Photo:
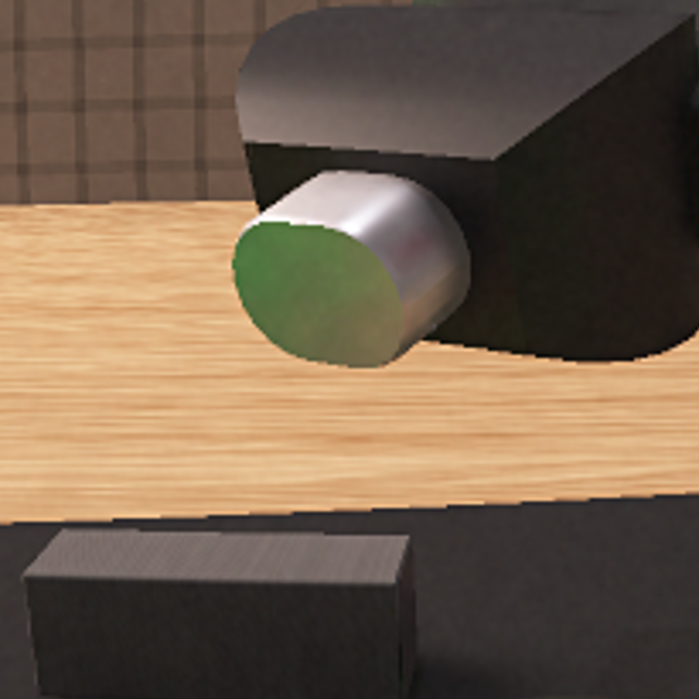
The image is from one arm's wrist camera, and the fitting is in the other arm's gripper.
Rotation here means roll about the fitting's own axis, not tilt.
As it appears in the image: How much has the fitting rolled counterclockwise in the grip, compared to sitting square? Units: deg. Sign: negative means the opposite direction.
-23
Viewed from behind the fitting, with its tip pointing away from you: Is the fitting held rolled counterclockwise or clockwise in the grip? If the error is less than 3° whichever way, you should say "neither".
counterclockwise
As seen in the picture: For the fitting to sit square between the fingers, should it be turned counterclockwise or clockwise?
counterclockwise
